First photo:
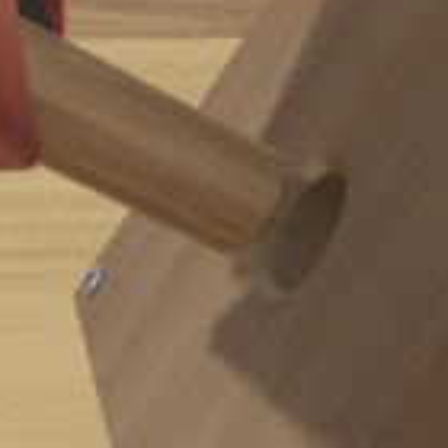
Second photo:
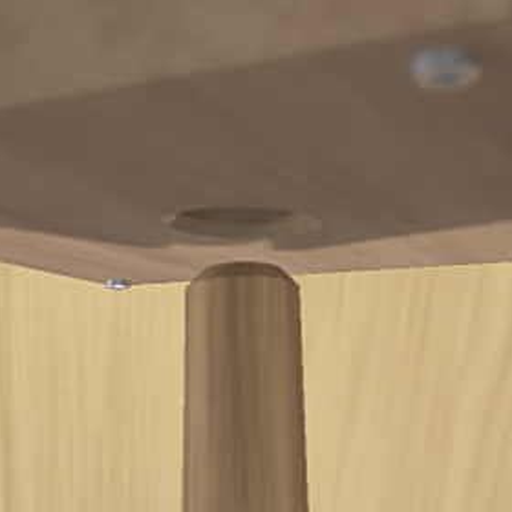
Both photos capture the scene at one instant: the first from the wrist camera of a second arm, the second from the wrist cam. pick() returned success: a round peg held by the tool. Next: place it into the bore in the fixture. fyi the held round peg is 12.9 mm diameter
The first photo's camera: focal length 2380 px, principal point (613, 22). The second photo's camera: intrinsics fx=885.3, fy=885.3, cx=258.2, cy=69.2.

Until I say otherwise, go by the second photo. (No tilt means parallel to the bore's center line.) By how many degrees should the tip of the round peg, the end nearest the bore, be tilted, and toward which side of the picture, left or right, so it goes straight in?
2° to the right
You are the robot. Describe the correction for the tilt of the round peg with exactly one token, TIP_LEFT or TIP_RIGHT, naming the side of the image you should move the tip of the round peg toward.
TIP_RIGHT
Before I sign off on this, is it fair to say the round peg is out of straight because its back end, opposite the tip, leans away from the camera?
No
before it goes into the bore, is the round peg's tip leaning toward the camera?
no
